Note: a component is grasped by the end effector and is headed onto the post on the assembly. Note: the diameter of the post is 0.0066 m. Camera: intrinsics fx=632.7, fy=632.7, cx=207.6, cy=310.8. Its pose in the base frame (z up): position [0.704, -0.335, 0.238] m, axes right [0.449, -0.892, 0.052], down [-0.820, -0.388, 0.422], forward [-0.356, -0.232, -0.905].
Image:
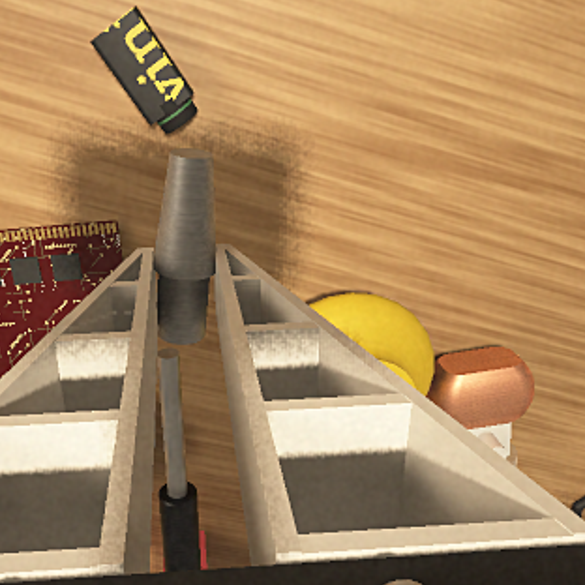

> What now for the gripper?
Swing the component's tail end 6° left and 2° away from the camera, pivoting on its leading end. Shift the component 4 mm left and 29 mm away from the camera. Then slide it straight on.
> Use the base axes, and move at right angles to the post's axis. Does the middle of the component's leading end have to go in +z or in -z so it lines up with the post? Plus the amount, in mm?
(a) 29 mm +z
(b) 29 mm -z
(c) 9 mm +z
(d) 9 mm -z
b
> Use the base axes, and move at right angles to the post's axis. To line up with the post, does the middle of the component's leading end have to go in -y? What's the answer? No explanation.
no
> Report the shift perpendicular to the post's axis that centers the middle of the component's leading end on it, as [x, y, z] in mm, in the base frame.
[-2.1, 3.9, -29.0]
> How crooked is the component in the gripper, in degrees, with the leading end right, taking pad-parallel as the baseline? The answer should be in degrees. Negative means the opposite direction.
-6
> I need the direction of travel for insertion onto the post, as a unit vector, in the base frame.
[-0.88, -0.48, 0.00]
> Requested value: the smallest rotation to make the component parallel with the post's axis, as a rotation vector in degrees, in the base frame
[-1, 2, 6]
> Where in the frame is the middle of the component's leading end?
(180, 333)
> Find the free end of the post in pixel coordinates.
(168, 353)
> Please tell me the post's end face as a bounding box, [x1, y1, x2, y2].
[157, 347, 179, 358]
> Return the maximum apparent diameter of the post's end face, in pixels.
22 px
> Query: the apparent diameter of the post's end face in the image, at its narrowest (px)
11 px
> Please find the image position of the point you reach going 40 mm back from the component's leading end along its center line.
(190, 169)
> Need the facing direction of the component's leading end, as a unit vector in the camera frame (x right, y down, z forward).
[-0.07, 0.89, 0.45]
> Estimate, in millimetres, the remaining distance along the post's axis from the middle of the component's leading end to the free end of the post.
21 mm
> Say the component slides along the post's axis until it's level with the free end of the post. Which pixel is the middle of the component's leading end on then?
(184, 406)
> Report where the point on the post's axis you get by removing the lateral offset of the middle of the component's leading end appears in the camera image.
(163, 287)
